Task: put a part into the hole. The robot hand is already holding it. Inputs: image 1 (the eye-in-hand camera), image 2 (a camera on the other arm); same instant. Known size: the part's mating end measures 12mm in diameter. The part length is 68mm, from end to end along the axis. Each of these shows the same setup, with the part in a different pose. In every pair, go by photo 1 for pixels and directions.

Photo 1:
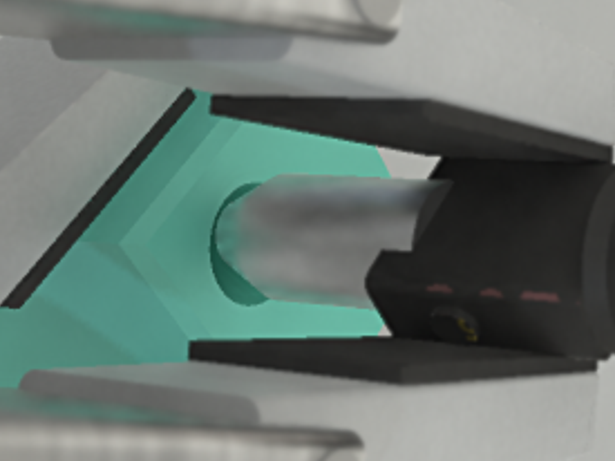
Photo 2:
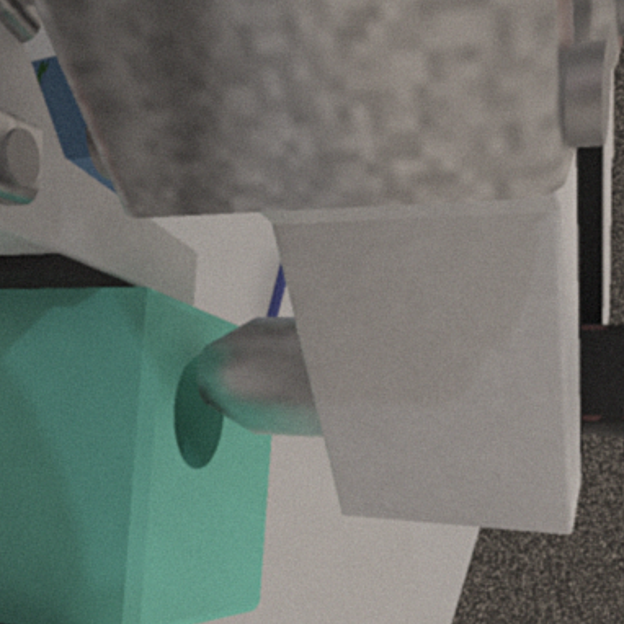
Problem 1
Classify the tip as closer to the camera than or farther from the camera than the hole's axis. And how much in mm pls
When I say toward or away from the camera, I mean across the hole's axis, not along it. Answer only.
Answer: Closer, 4.4 mm
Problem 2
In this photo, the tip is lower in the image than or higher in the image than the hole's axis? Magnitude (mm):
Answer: Higher, 0.9 mm
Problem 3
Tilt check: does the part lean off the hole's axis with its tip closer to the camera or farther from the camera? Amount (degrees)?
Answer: 0°
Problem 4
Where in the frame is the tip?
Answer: (239, 233)

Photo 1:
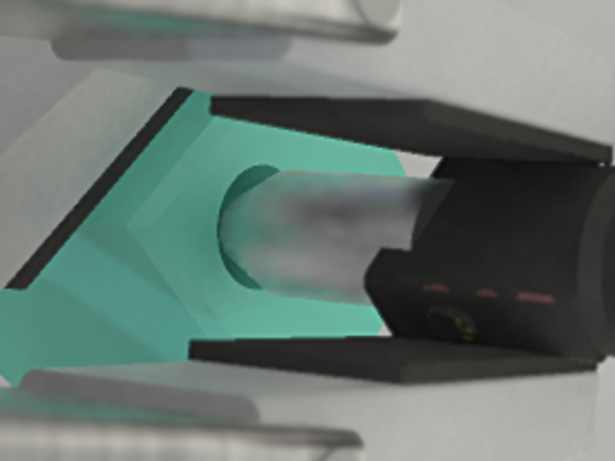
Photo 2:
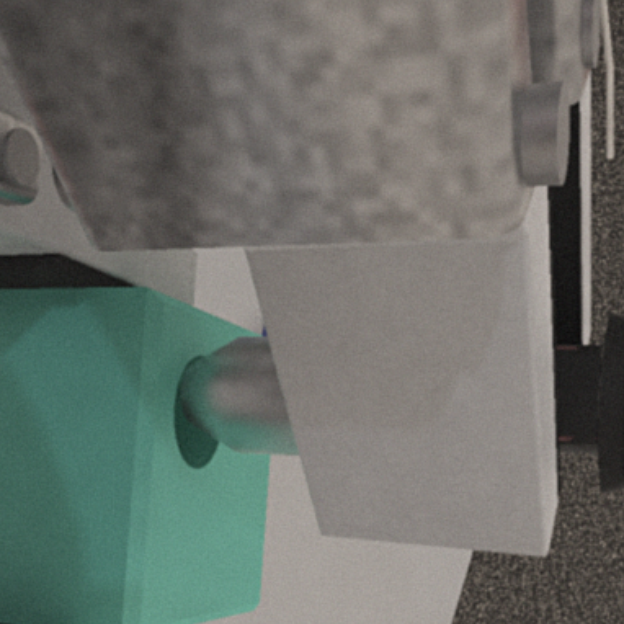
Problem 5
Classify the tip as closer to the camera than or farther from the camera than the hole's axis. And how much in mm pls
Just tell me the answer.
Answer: Closer, 2.7 mm
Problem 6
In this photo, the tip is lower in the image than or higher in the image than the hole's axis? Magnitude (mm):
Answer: Lower, 0.3 mm
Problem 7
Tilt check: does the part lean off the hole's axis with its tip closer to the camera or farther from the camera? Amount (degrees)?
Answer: Farther, 1°
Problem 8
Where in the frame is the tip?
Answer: (244, 228)

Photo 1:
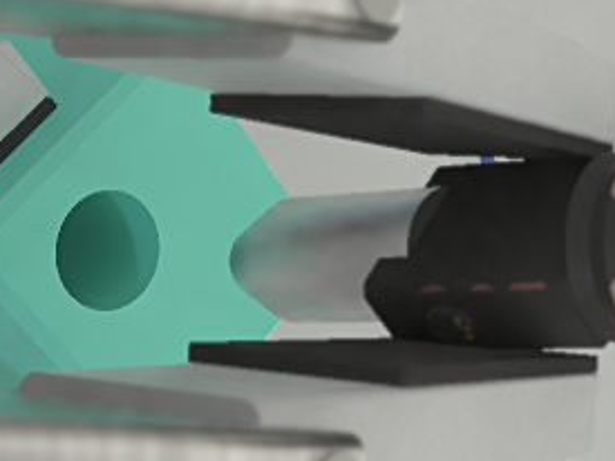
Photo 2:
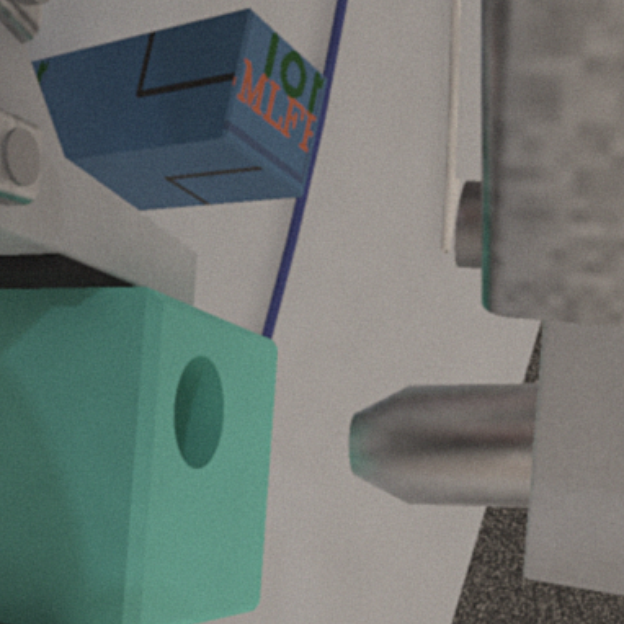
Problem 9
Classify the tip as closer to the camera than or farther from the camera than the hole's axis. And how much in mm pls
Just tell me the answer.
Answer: Farther, 3.3 mm
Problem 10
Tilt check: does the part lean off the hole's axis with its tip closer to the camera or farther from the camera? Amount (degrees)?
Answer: Closer, 1°
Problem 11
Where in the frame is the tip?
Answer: (254, 261)

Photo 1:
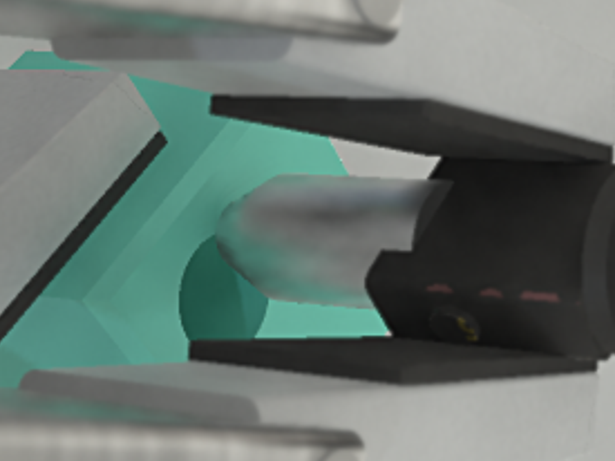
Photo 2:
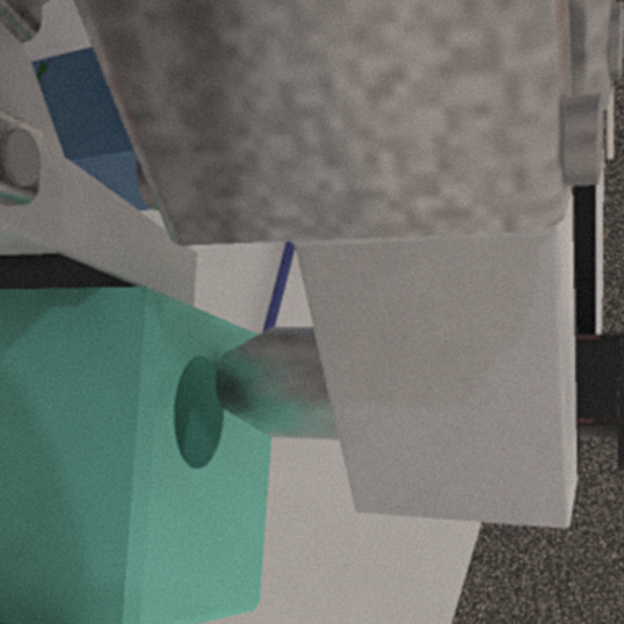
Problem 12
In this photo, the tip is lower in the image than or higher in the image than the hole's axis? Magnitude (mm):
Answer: Higher, 5.9 mm
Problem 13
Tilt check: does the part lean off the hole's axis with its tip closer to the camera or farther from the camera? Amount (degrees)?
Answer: 0°
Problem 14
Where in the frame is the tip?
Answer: (239, 233)

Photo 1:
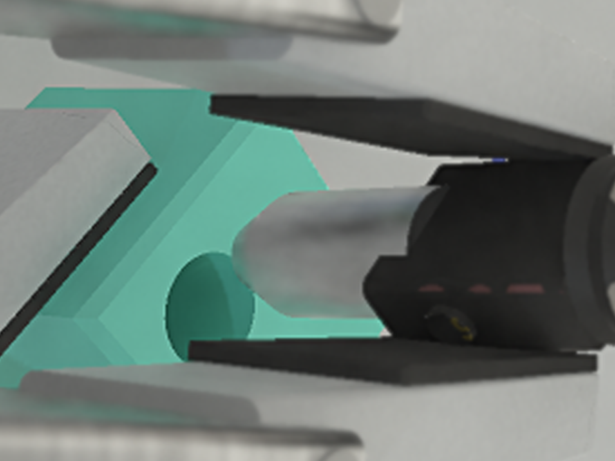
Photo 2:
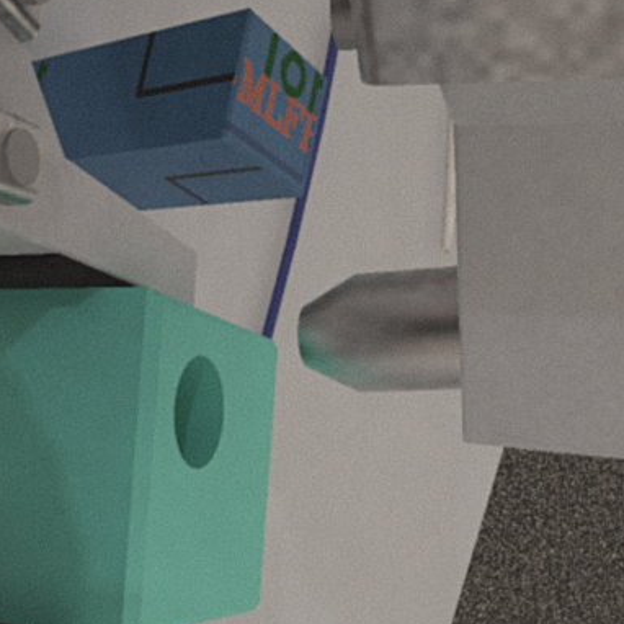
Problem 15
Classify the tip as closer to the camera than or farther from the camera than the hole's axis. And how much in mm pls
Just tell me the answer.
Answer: Closer, 6.0 mm
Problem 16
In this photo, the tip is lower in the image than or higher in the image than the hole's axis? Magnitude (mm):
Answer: Higher, 5.9 mm
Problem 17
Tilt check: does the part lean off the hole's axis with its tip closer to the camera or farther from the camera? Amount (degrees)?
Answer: Farther, 2°
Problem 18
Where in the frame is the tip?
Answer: (256, 255)
